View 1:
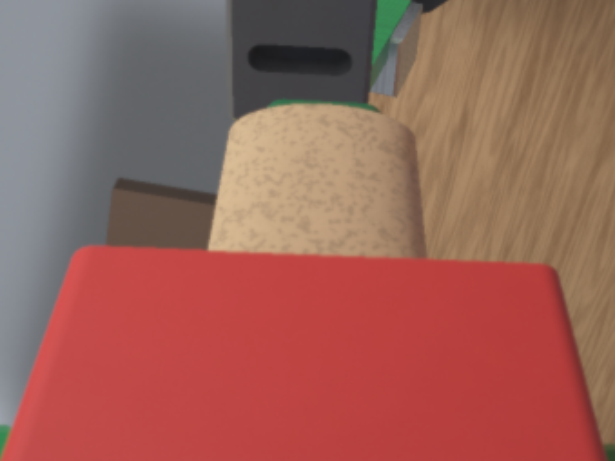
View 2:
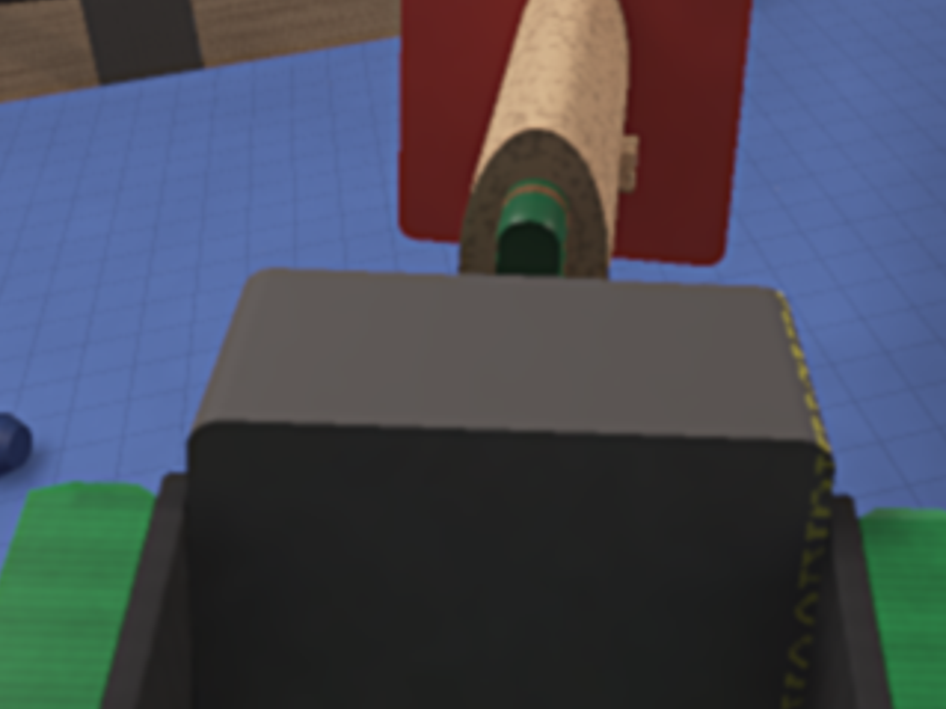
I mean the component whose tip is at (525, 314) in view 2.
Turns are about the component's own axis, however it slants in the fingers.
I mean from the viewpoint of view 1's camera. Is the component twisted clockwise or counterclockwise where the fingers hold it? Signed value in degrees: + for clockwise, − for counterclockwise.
0.0
